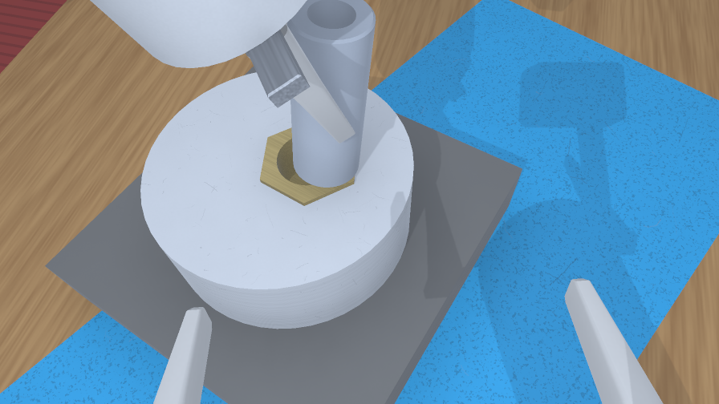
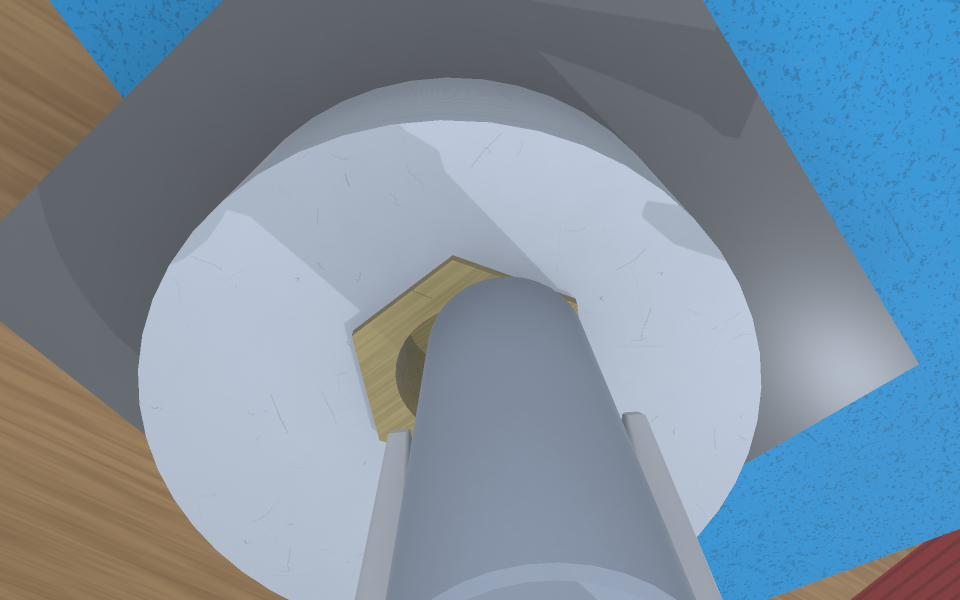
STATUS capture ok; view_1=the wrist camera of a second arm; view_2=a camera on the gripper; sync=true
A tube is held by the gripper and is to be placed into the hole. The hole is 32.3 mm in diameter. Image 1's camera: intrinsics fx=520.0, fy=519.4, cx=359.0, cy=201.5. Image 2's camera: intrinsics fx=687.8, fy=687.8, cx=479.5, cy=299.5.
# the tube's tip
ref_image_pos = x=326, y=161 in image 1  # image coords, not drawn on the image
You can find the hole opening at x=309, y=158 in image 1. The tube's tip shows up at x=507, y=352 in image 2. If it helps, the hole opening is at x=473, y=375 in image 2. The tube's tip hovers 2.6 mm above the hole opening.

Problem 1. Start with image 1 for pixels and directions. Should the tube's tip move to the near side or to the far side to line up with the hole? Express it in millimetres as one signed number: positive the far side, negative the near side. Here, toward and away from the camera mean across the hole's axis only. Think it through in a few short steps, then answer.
Image 1: leading end at x=326, y=161, hole at x=309, y=158
Image 2: leading end at x=507, y=352, hole at x=473, y=375
Let g be the gap along the axis, d the offset away from image 1's camera, and s the offset to the right in image 1
s ≈ 7.8 mm
In image 1 it looks -2.9 mm out along the axis: 0.62 g + 0.78 d - 0.02 s = -2.9
In image 2 it looks 6.8 mm across the axis (right is positive): -0.99 d + 0.16 s = 6.8
Solving: g = 2.6 mm, d = -5.6 mm
Answer: +5.6

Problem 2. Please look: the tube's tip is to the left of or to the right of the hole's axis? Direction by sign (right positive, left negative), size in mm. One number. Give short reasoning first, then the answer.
Leading end at x=326, y=161, hole at x=309, y=158
Gap along the axis ≈ 2.6 mm
Pushed straight in, it lands at x=326, y=164
Its miss has a component of 16.0 px right
Scale that way ≈ 2.05 px/mm
Offset = 16.0 / 2.05 = 7.8 mm
Answer: +7.8

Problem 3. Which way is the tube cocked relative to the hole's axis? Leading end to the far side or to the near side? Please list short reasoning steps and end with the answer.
If it were straight, the tube would be seen about 38° from end-on
It's seen about 40° from end-on
Its rear end leans 40 - 38 = 2° to the far side, so its leading end points to the near side
Answer: Near side

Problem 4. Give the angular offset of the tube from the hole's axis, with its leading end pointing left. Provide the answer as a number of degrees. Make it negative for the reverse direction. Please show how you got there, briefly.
Leading end at x=326, y=161
50 mm back along its center line: x=329, y=81
If it were straight, that would be at x=314, y=86
The difference has a component of 15.4 px right
At about 2.48 px/mm, that's 15.4 / 2.48 = 6.2 mm
Its rear end leans asin(6.2 / 50) = 7° that way, so its leading end points left
Answer: +7
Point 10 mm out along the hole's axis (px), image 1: x=306, y=145
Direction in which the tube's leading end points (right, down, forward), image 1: [-0.08, 0.58, 0.81]
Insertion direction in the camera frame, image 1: [0.04, 0.54, 0.84]
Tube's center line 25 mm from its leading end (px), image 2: x=513, y=412
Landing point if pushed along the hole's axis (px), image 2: x=506, y=346
